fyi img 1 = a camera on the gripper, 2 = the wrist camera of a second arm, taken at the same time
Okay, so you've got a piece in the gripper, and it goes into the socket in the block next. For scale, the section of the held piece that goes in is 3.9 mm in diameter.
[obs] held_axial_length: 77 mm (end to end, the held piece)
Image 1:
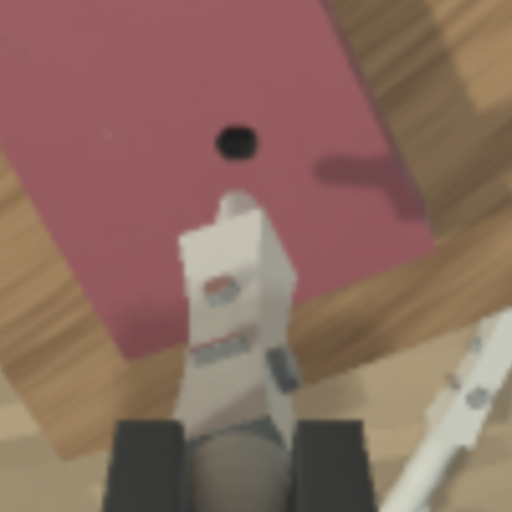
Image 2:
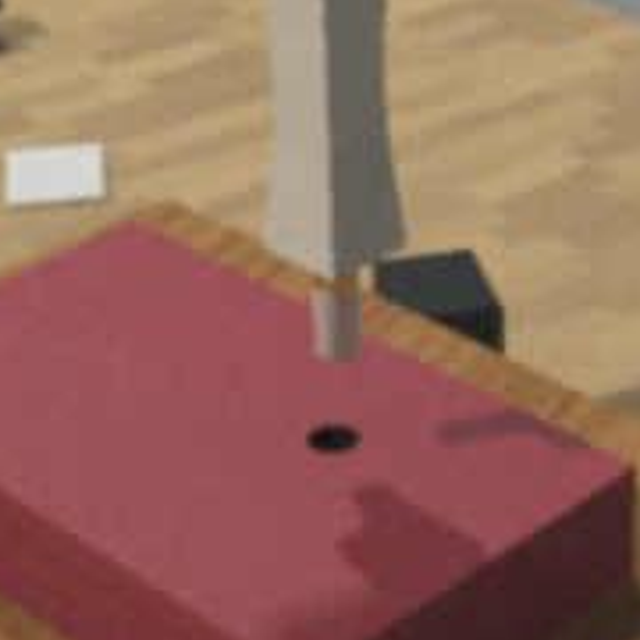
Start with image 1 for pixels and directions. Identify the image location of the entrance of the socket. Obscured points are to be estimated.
(237, 143)
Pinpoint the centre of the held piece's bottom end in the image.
(237, 206)
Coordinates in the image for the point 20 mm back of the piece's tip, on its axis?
(238, 309)
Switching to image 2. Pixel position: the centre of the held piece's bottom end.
(338, 350)
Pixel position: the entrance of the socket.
(333, 438)
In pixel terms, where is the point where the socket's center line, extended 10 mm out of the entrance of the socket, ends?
(330, 343)
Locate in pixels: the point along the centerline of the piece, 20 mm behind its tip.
(331, 146)
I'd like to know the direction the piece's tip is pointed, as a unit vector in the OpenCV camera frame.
[-0.01, 0.92, 0.39]
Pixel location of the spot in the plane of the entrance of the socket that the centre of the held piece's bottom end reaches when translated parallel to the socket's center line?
(342, 451)
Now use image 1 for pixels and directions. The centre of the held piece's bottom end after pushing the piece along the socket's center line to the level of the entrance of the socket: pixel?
(237, 161)
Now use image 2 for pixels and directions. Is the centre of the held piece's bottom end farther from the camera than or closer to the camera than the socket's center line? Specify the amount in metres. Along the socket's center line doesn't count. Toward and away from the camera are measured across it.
0.002 m closer
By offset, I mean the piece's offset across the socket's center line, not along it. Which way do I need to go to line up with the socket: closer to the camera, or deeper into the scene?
Deeper into the scene.
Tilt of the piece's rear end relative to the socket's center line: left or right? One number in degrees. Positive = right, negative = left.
0
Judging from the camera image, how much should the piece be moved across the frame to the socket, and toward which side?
1 mm toward the left
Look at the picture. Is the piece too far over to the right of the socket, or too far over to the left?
right
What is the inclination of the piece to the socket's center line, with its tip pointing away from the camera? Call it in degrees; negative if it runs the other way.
0
